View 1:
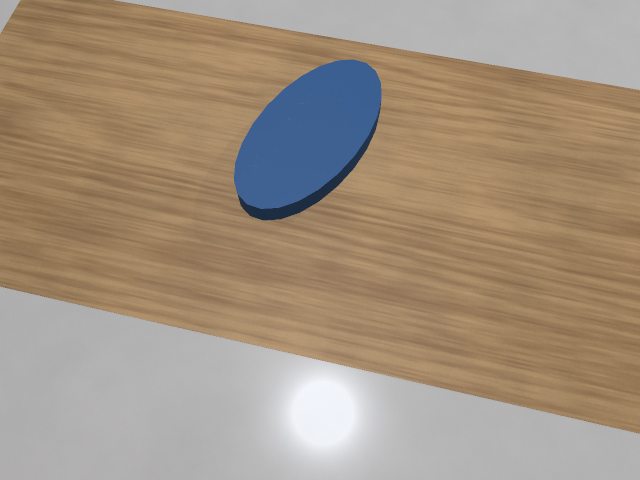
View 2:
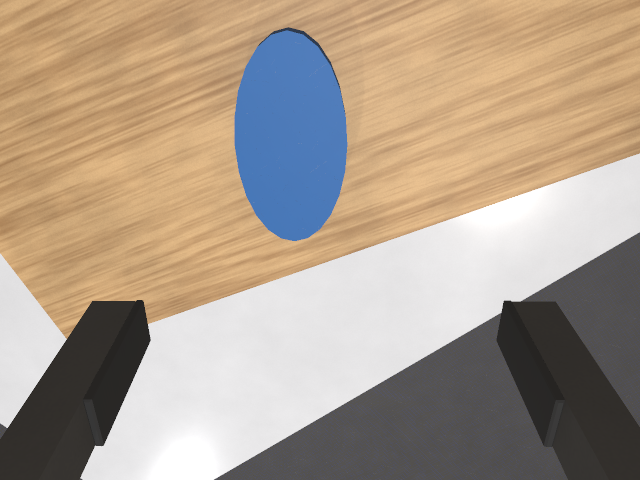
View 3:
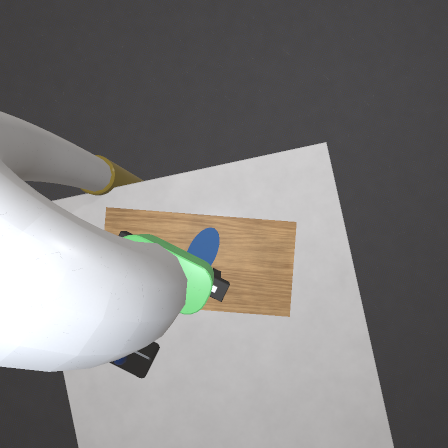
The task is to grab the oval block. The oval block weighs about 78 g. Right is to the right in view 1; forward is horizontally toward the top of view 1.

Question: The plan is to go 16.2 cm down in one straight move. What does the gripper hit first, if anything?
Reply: Nothing
